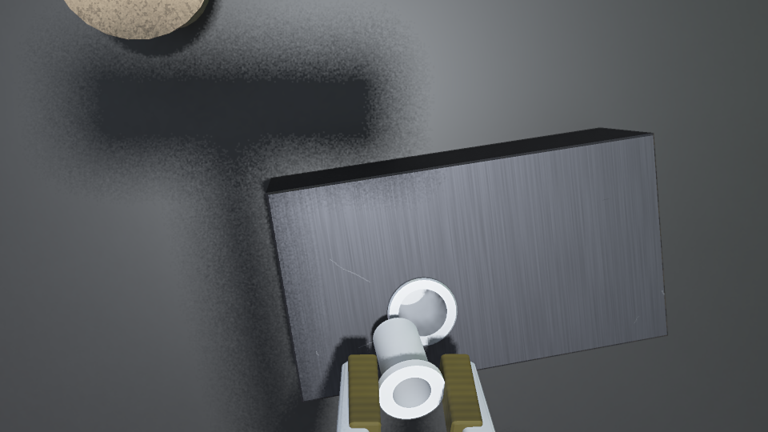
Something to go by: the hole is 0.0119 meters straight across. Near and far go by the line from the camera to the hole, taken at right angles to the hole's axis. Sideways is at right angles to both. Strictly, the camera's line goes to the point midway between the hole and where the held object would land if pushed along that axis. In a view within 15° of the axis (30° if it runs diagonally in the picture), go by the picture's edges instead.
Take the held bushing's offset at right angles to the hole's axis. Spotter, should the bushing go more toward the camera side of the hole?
Yes

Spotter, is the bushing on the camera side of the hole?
No
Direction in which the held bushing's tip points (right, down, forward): [-0.17, -0.46, 0.87]

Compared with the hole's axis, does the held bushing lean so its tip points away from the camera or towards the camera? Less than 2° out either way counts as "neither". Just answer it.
Towards

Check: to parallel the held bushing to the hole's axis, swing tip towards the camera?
No
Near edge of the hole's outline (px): [412, 291]
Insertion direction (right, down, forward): [-0.12, -0.17, 0.98]
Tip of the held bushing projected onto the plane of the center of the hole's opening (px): [394, 333]
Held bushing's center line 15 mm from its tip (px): [407, 378]
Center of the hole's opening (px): [422, 312]
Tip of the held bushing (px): [395, 336]
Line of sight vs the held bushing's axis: 39°

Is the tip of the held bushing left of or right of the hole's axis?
Left

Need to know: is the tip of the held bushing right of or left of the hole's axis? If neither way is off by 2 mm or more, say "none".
Left
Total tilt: 18°
